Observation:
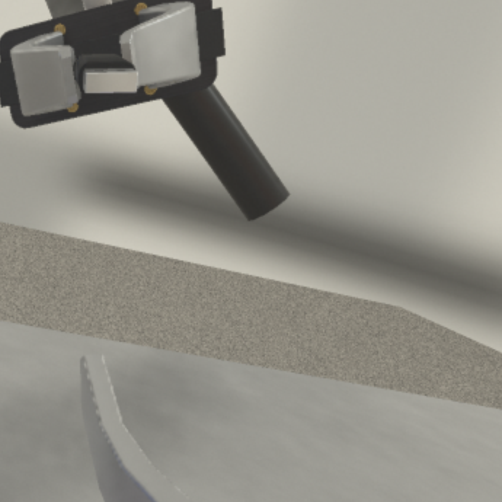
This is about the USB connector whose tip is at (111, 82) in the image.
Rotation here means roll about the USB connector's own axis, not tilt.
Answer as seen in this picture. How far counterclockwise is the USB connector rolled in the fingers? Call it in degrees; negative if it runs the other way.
-12
